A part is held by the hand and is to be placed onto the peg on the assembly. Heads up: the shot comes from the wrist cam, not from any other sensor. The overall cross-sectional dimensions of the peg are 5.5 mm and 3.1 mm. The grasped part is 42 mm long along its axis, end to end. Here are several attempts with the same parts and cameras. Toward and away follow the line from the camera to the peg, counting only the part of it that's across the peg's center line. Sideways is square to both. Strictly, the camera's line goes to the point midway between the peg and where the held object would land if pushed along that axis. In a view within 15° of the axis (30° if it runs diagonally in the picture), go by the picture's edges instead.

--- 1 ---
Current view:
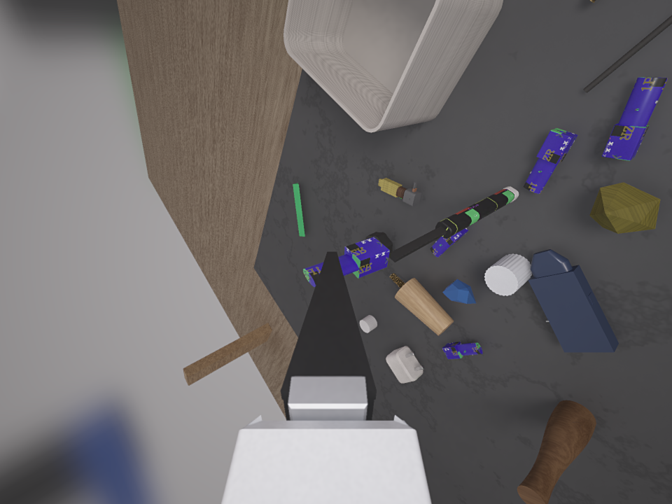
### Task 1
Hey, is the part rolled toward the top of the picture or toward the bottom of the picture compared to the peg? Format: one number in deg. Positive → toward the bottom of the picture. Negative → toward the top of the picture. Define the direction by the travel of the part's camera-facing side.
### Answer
-13
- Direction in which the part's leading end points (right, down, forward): [0.86, -0.29, 0.43]

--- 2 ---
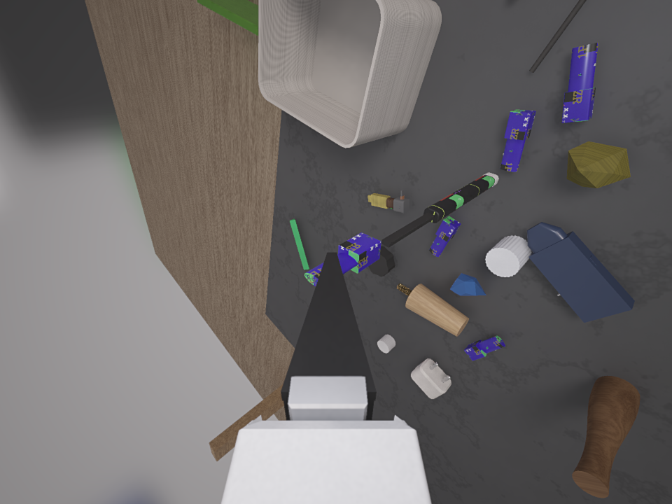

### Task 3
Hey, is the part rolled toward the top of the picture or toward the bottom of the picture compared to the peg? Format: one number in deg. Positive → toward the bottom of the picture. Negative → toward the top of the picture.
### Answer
-5
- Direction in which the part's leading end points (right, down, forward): [0.69, -0.39, 0.61]

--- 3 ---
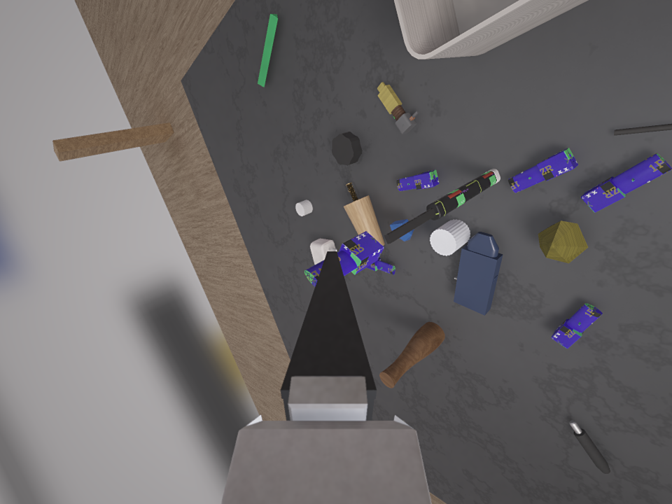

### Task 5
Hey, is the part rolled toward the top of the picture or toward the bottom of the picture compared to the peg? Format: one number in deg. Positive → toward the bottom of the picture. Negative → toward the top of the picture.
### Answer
-35

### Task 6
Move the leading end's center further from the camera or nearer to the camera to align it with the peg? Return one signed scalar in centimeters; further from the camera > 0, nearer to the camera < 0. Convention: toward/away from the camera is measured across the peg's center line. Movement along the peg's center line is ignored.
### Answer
+0.10
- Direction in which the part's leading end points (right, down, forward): [0.72, -0.39, 0.58]

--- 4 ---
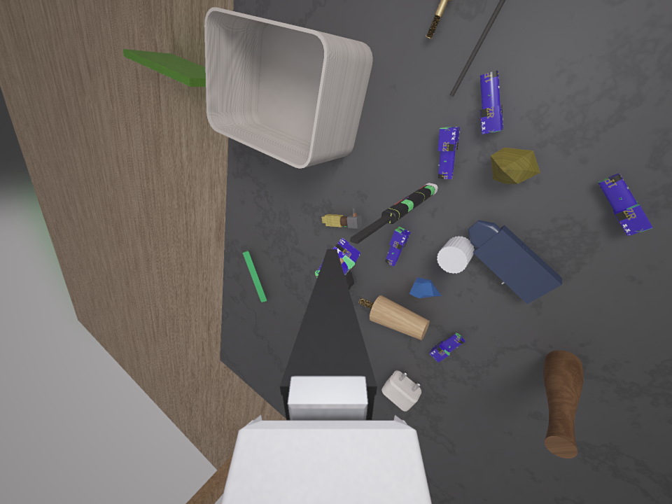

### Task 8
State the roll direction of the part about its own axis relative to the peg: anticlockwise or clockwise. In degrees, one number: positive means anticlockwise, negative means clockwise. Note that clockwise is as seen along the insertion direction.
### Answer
-30

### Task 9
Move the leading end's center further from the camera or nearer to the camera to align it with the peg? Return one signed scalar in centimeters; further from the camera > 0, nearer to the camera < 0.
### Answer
+0.05
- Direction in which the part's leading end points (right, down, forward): [0.24, -0.30, 0.92]

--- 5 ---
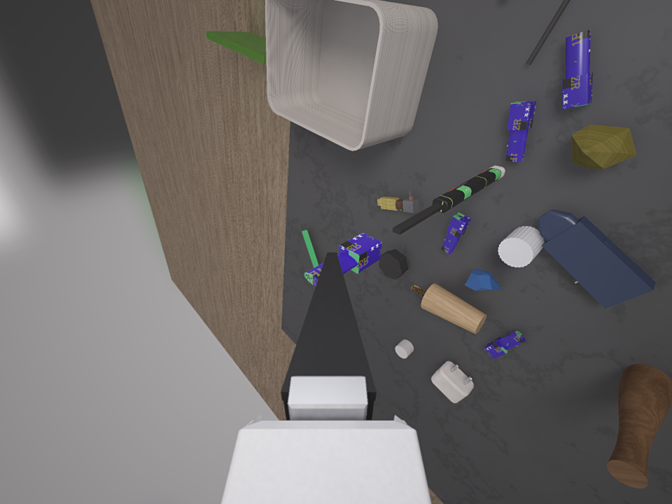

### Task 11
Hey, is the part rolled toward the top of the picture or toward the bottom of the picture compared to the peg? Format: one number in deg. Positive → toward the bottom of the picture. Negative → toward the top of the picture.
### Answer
0

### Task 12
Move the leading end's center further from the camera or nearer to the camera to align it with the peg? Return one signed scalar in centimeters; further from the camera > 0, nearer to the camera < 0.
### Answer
0.00
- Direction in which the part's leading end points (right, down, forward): [0.71, -0.39, 0.59]

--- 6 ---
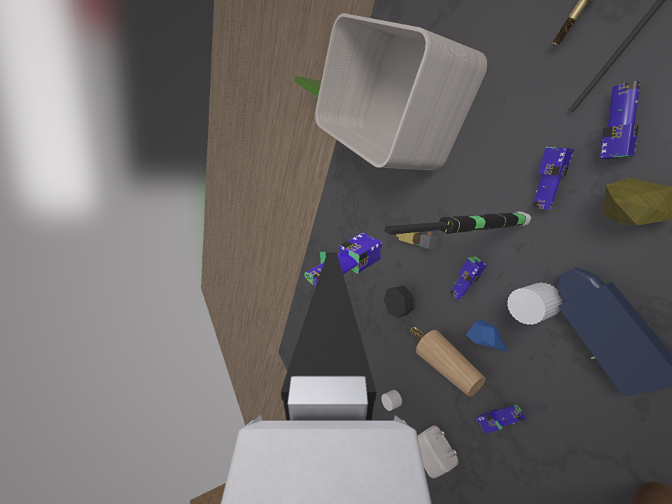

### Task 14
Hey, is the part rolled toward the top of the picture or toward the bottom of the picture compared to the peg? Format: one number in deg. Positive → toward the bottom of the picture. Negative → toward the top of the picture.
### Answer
0

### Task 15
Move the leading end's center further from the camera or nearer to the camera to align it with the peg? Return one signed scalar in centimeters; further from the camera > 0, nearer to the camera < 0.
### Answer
-0.35
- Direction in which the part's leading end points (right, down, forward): [0.71, -0.39, 0.59]

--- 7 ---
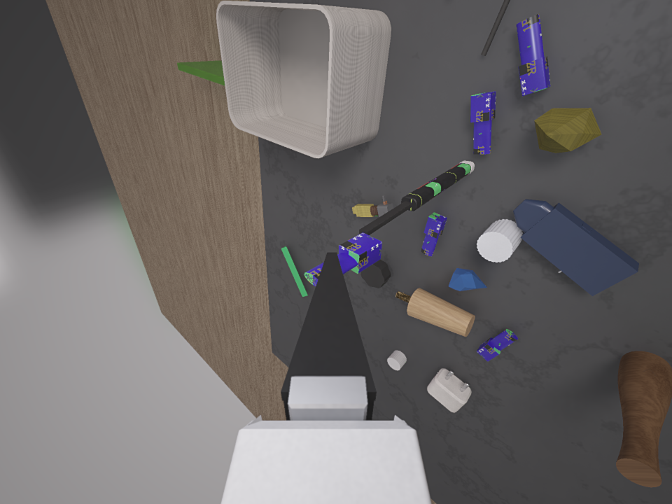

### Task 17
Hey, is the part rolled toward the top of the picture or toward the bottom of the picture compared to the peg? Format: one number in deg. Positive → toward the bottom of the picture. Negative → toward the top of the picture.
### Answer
+5

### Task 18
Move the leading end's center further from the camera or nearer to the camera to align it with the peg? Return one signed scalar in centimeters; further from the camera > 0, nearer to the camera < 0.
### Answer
+0.05
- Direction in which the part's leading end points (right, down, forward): [0.71, -0.39, 0.59]
